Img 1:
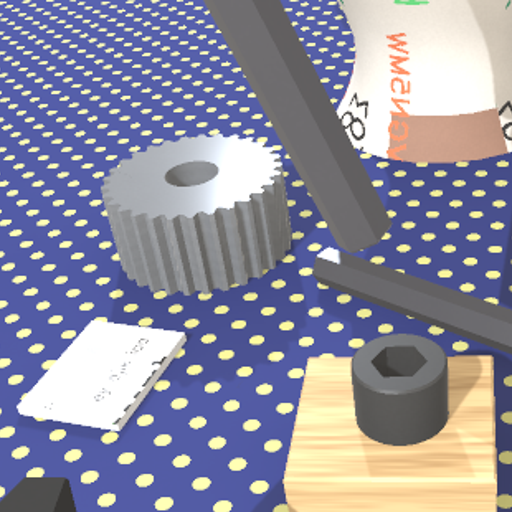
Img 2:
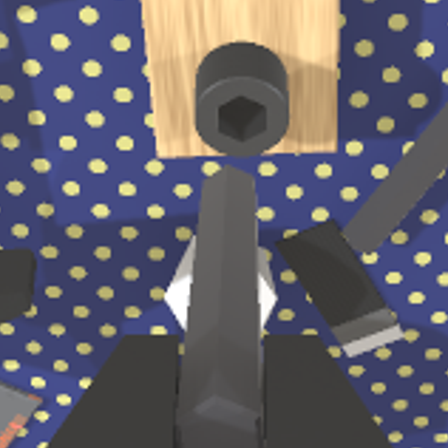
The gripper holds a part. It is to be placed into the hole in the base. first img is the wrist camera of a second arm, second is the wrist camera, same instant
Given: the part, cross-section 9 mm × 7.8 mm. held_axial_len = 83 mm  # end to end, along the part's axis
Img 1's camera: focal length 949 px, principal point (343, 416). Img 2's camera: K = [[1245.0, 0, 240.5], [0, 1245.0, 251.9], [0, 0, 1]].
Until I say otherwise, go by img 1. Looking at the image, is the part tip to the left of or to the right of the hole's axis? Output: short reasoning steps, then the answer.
Tip at (366, 237), hole at (398, 361)
Gap along the axis ≈ 24.8 mm
Pushed straight in, it lands at (377, 367)
Its miss has a component of 22.1 px to the left
Scale that way ≈ 5.99 px/mm
Offset = 22.1 / 5.99 = 3.7 mm
So: Left
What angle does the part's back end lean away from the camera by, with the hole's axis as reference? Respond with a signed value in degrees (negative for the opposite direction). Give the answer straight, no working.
3
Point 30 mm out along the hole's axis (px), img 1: (388, 200)
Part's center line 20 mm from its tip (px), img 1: (304, 119)
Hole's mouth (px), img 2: (241, 119)
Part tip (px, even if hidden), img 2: (230, 191)
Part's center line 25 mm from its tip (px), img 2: (227, 242)
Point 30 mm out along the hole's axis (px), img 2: (242, 230)
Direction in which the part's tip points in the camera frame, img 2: [0.00, -0.32, 0.95]
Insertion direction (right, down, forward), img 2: [0.00, -0.64, 0.77]
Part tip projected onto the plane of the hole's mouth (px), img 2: (230, 101)
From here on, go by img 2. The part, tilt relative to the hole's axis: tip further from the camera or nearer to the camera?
Further
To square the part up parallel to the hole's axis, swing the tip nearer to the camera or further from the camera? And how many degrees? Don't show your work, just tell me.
21° nearer
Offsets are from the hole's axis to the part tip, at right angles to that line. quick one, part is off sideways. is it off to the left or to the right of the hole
to the left
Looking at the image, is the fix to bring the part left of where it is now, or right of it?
The fix is to bring it right.
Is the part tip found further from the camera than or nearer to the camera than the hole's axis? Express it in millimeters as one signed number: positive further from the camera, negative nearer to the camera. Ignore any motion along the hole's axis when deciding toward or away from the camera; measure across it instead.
-3.4
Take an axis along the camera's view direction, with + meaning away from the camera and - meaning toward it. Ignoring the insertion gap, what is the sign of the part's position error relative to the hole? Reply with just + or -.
-
